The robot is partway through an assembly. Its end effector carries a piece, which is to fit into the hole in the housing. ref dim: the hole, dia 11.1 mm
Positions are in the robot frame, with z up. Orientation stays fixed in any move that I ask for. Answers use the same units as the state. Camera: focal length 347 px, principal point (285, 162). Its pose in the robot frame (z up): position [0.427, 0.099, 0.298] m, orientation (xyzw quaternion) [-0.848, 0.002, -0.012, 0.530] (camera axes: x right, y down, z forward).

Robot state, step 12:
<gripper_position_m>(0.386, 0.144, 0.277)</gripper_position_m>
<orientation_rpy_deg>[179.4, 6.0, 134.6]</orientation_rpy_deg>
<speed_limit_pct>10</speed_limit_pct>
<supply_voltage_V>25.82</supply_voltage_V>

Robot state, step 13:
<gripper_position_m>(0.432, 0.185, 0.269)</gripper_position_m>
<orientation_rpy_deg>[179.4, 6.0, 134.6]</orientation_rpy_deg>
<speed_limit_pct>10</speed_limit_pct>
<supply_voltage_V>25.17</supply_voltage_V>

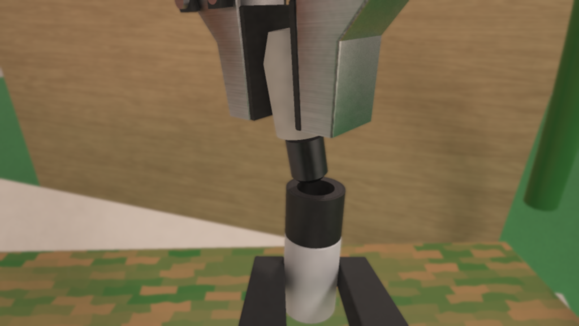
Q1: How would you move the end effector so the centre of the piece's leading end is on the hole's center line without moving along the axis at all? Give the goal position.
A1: (0.434, 0.187, 0.269)

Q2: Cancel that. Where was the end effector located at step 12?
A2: (0.386, 0.144, 0.277)
